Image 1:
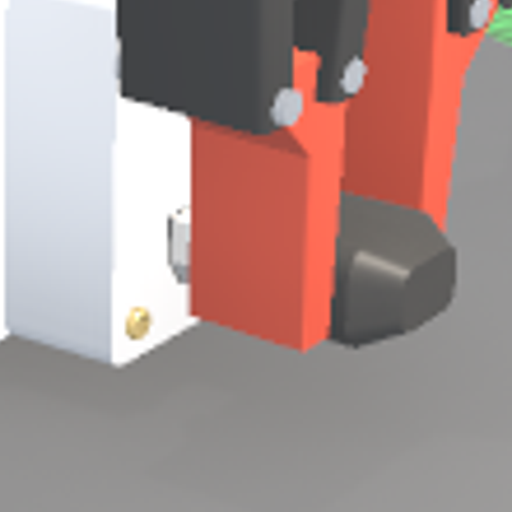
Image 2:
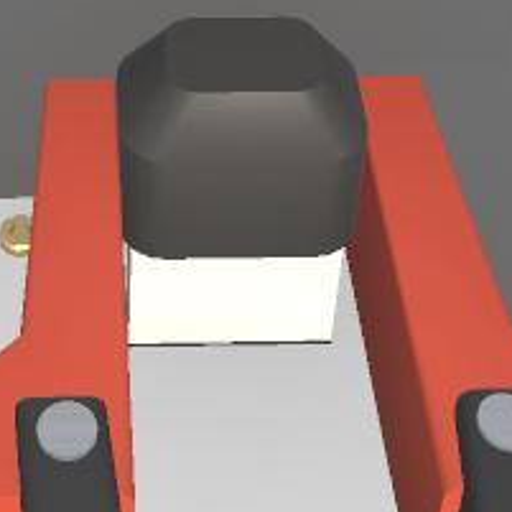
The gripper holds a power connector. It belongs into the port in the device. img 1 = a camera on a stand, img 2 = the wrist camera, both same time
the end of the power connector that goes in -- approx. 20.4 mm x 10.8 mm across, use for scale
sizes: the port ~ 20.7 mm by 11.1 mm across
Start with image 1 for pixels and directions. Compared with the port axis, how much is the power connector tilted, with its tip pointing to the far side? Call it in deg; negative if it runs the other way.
0
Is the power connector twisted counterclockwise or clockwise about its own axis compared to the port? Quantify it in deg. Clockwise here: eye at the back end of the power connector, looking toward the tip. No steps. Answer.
0°
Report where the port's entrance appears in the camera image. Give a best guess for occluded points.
(208, 231)
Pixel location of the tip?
(209, 231)
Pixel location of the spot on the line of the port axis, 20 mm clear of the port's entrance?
(331, 264)
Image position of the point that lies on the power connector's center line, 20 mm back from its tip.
(332, 264)
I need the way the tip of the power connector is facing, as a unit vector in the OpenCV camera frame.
[-0.77, -0.23, 0.60]
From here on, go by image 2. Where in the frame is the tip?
(224, 297)
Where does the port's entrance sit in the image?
(224, 297)
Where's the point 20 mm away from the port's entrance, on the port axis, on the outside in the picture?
(234, 166)
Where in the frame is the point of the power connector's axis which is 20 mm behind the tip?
(234, 165)
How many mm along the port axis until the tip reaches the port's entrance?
0.2 mm
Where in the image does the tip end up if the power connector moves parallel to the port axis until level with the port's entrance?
(224, 298)
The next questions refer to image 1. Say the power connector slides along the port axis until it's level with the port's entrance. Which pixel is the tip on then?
(208, 231)
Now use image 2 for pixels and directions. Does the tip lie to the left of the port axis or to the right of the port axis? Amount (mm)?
0.0 mm
